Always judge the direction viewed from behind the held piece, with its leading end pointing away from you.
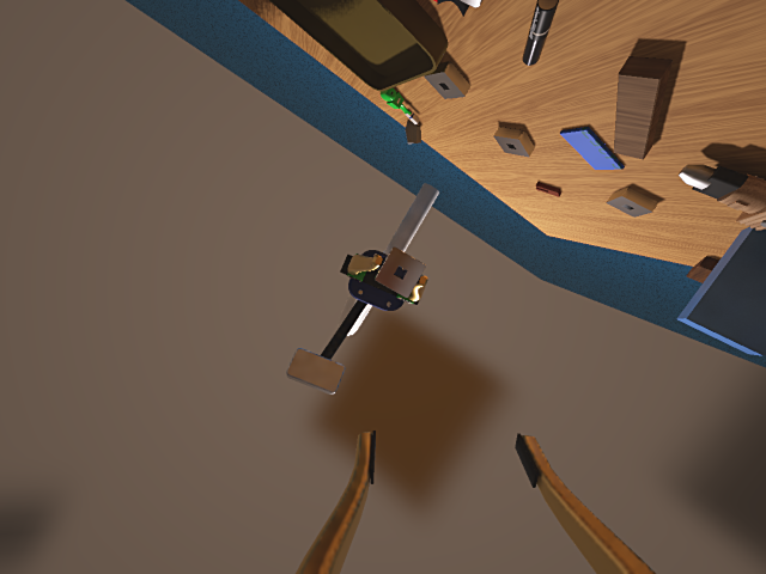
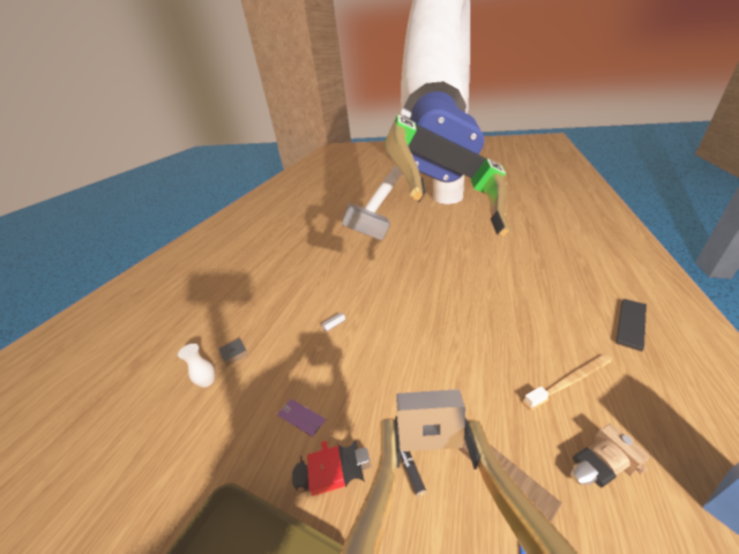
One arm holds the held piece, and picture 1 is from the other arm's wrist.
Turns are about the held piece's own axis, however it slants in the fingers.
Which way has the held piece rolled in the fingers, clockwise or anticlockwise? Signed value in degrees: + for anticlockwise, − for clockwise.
6
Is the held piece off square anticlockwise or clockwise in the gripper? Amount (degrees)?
6 degrees anticlockwise
